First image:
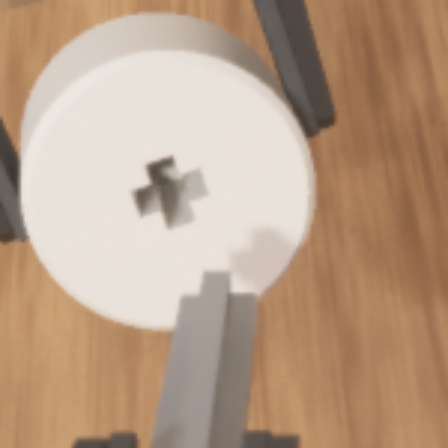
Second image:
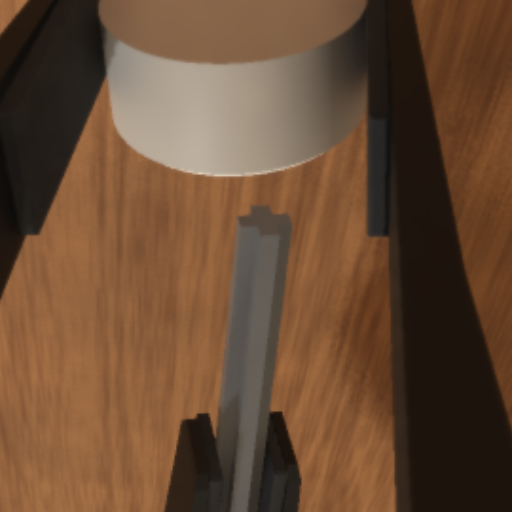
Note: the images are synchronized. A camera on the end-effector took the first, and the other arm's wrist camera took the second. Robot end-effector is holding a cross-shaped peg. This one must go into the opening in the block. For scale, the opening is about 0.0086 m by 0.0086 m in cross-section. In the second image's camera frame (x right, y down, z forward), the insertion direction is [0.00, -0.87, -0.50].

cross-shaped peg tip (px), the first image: (219, 306)
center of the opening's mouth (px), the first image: (170, 193)
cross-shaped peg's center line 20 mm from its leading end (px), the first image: (208, 380)
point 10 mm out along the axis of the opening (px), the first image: (177, 225)
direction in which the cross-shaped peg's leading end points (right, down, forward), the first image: [-0.05, -0.49, 0.87]
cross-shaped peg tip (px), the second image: (264, 220)
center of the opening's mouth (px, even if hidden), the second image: (242, 108)
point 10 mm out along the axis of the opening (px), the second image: (245, 167)
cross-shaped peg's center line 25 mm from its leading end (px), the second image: (250, 350)
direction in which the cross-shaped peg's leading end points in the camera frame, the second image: [0.13, -0.91, -0.40]
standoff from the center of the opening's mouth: 23.4 mm
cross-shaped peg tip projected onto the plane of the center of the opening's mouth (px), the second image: (257, 89)
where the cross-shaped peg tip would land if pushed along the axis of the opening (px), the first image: (198, 224)
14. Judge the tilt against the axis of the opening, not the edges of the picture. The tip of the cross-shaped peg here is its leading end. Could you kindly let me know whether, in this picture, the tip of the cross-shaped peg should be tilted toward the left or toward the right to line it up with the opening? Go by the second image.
The tip should be tilted toward the left.
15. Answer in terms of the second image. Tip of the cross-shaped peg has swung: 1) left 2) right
2
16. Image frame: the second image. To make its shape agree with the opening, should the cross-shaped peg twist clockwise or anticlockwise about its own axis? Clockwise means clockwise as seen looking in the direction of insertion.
anticlockwise
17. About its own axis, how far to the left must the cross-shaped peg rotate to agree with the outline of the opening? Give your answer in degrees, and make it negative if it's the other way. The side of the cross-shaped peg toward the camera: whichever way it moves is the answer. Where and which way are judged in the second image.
+14
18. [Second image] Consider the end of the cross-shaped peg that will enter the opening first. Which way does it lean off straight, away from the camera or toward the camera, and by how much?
Away from the camera, 5°
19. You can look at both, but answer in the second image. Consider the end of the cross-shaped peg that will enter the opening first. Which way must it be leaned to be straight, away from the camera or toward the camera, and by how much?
Toward the camera, 5°
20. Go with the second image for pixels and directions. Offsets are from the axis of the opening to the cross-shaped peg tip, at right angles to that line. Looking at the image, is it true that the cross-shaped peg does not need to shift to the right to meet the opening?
Yes
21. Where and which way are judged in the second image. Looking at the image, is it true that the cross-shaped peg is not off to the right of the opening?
No
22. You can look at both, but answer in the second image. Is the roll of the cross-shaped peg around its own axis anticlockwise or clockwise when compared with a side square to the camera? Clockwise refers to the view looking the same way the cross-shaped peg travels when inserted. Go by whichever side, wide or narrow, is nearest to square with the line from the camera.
clockwise
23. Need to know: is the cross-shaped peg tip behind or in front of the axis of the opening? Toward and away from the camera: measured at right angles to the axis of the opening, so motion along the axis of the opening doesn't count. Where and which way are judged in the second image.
behind
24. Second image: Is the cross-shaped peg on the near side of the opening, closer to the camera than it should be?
No
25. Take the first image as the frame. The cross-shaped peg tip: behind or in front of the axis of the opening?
behind
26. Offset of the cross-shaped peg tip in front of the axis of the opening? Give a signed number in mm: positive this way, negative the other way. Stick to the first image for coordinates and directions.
-4.4
